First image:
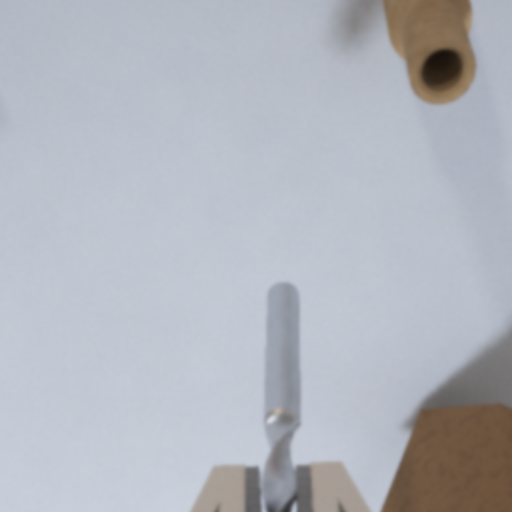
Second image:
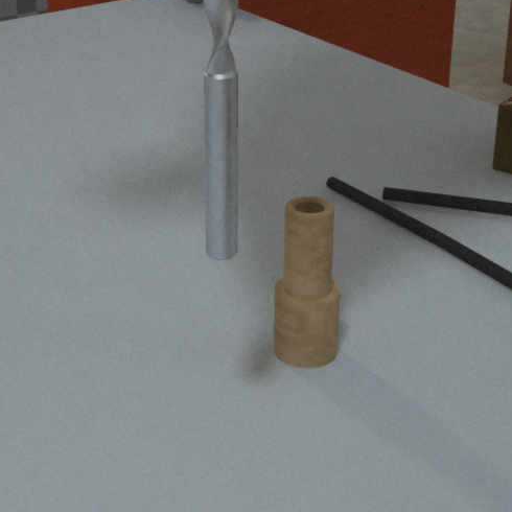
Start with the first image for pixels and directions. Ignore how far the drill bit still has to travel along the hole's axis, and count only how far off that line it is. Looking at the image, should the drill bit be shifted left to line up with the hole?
No

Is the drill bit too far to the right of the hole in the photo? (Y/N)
N

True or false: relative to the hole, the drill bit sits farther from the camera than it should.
True

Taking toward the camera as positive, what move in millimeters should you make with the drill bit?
31.6 mm

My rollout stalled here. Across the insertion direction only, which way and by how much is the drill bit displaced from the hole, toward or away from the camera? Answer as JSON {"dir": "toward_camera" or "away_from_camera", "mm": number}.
{"dir": "away_from_camera", "mm": 31.6}
